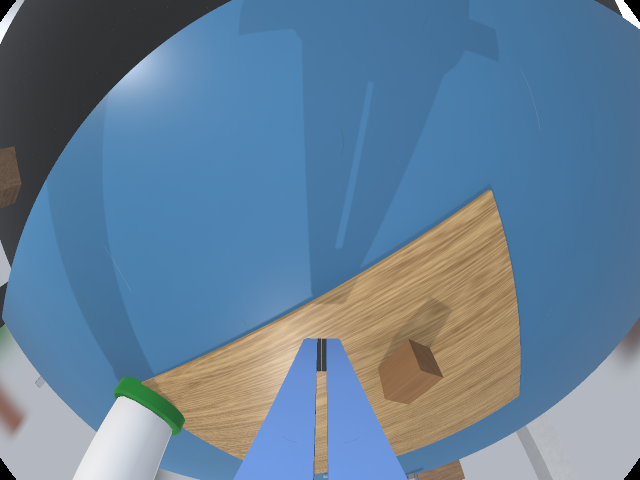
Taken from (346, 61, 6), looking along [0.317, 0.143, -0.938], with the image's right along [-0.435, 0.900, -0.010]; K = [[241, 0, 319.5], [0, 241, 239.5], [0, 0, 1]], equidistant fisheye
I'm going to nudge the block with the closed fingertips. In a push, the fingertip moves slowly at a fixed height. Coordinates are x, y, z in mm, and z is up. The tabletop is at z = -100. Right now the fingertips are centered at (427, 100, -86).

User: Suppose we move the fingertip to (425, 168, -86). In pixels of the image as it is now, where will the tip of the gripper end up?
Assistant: (421, 366)

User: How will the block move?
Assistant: It slides, and turns clockwise by about 55° (seen from above).

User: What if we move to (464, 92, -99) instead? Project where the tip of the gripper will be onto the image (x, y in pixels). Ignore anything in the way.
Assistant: (285, 358)

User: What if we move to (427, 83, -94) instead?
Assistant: (292, 320)
